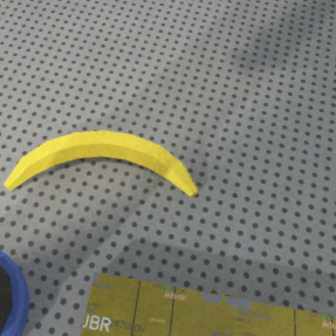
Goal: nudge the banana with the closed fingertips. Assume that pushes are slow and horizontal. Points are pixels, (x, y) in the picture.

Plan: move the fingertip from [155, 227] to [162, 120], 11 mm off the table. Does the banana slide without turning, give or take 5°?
No
